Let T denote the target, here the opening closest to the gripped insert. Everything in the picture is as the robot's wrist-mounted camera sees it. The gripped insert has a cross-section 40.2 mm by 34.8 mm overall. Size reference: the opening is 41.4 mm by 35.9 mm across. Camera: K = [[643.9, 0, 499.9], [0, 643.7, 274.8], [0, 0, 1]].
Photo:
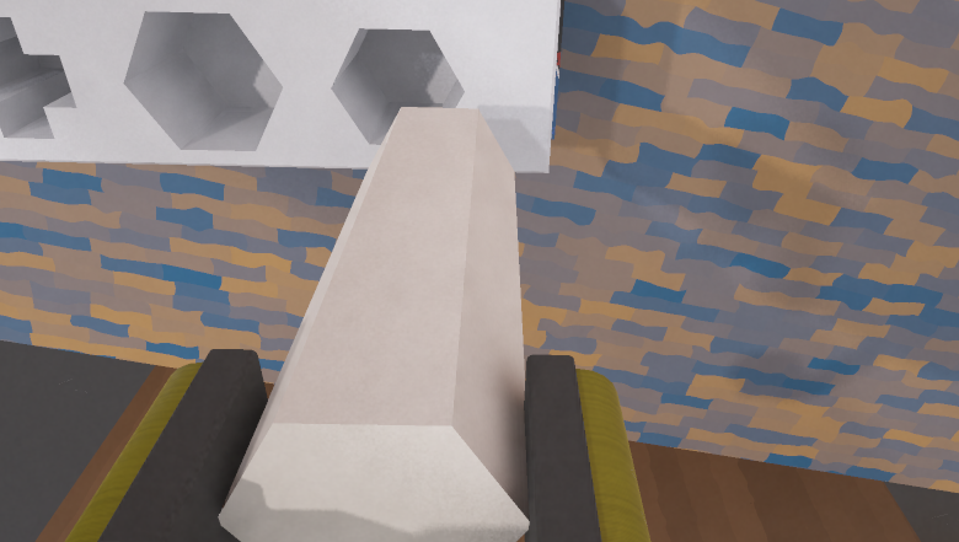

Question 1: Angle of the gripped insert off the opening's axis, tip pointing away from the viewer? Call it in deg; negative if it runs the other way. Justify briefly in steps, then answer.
If it were straight, the gripped insert would be seen about 24° from end-on
It's seen about 24° from end-on
Its rear end leans 24 - 24 = 0°
Final answer: 0
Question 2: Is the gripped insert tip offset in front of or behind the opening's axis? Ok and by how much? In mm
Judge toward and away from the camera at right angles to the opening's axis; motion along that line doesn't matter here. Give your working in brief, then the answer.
Tip at (441, 169), opening at (398, 90)
Gap along the axis ≈ 33.3 mm
Pushed straight in, it lands at (449, 128)
Its miss has a component of 19.2 px away from the viewer
Scale that way ≈ 3.07 px/mm
Offset = 19.2 / 3.07 = 6.3 mm
Final answer: 6.3 mm behind
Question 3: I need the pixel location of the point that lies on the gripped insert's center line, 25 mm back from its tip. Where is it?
(433, 210)
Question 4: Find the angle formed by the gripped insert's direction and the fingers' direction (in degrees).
0
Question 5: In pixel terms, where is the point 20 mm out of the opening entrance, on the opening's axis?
(388, 111)
